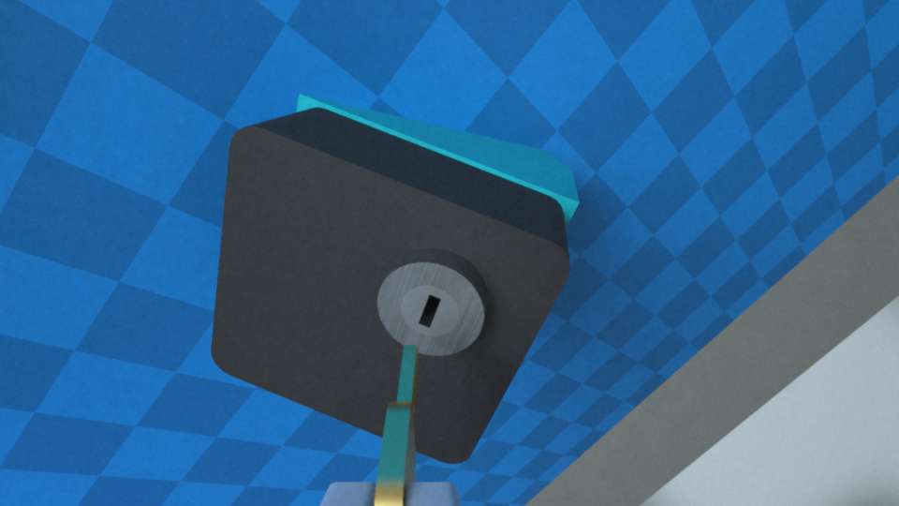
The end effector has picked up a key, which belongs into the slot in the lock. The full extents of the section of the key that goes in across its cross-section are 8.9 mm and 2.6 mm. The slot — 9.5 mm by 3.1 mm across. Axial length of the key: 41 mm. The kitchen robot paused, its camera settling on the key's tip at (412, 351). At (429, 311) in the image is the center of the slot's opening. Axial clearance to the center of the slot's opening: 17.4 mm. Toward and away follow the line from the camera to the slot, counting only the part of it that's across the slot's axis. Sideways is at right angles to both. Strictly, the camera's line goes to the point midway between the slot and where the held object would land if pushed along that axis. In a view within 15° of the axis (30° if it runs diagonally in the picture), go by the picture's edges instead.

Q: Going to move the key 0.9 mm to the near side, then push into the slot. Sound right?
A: No. That move goes the wrong way. Tilt the key's rear end 12° left, pivoting on its tip. Turn it 18° clockwise, as seen from its rear end. Shift the key 0.9 mm to the far side. Then guide it straight in.
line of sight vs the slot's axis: 35°
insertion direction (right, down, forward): [0.19, -0.42, 0.89]
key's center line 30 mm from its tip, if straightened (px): (361, 471)
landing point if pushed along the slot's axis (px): (430, 308)
